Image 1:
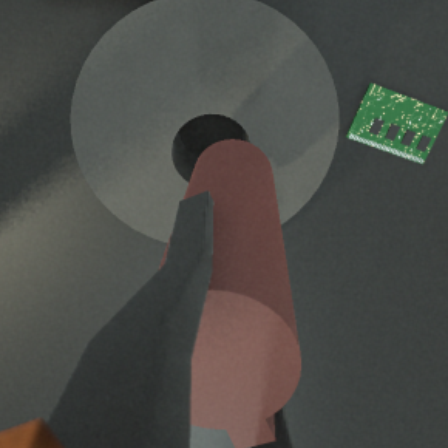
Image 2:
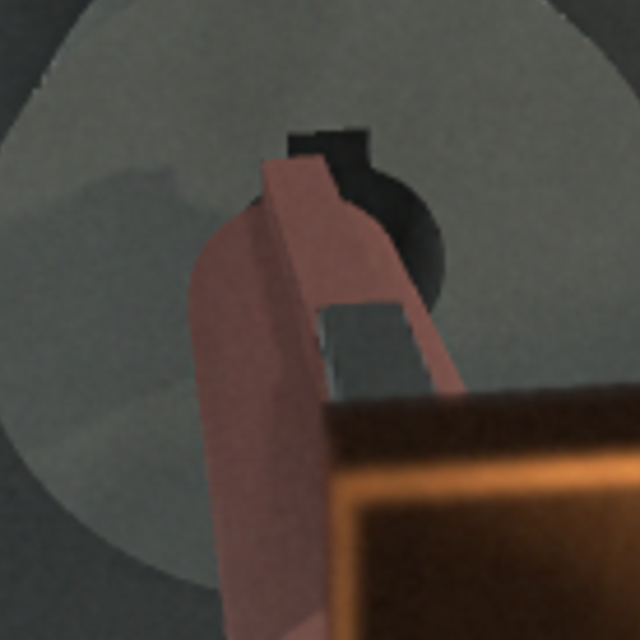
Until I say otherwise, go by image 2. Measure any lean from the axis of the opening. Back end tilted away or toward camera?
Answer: away

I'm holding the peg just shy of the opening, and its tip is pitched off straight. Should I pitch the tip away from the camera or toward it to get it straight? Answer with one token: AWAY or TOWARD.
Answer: AWAY

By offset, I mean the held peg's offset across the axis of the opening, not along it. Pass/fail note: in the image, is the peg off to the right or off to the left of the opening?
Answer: Off to the left

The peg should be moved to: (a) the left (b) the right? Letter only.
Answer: b

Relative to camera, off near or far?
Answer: Near

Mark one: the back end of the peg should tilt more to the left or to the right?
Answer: left

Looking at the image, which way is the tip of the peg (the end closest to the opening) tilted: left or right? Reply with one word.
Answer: left

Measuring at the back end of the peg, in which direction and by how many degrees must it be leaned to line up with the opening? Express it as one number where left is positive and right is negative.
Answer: +6°
